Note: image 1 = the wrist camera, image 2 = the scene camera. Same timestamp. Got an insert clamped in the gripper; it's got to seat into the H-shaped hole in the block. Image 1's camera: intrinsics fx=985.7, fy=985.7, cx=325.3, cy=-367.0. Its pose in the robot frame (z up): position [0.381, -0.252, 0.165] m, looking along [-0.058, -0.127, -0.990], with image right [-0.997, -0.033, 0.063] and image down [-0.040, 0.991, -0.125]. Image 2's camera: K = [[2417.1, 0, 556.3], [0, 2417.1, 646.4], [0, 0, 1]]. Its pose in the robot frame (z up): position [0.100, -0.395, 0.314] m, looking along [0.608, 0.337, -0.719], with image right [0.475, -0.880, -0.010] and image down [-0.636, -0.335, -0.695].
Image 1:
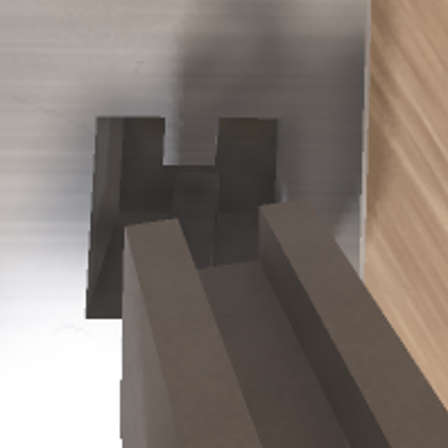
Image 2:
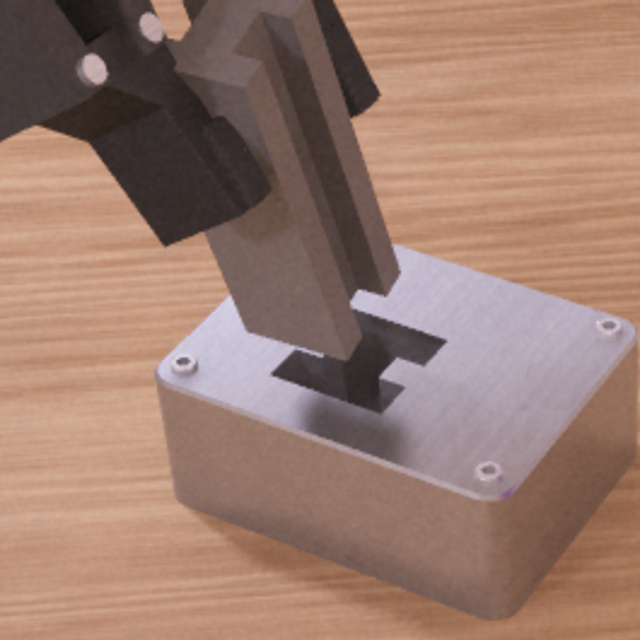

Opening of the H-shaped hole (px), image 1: (186, 216)
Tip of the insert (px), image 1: (217, 310)
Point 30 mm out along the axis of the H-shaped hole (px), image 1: (162, 359)
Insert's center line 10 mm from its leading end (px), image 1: (238, 365)
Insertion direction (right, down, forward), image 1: [-0.06, 0.12, 0.99]
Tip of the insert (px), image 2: (323, 302)
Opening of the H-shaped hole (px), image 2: (359, 357)
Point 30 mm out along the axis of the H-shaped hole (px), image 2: (347, 224)
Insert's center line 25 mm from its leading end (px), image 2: (289, 209)
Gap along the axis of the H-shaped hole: 14.8 mm
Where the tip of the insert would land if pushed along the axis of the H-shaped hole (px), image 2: (330, 366)
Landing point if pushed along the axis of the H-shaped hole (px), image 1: (222, 245)

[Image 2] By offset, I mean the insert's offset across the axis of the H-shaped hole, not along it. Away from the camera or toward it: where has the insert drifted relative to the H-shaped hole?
Toward it

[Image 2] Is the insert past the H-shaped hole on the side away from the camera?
No

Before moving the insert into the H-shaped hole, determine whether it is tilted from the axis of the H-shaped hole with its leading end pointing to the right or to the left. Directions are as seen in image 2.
Right

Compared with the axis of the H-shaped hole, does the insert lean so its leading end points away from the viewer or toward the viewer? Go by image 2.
Away

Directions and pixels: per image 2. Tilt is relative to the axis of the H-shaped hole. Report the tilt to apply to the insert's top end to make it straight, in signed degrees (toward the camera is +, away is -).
-11°

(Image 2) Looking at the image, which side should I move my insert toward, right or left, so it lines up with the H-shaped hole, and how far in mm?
Right, 5.5 mm

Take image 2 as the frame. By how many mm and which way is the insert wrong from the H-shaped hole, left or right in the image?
5.5 mm left

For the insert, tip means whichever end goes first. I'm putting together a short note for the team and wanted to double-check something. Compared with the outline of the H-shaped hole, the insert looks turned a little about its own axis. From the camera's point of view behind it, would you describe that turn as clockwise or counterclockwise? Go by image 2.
Counterclockwise

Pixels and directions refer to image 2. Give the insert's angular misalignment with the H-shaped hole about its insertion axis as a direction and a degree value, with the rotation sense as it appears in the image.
anticlockwise 2 deg

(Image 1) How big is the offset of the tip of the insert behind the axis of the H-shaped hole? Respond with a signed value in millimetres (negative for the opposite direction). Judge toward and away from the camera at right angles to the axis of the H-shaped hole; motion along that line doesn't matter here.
+3.0

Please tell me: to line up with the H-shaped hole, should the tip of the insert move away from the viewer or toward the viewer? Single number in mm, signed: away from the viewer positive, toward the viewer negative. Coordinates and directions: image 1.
-3.0

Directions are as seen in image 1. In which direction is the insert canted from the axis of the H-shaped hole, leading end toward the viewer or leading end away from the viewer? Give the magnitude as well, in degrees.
0 degrees
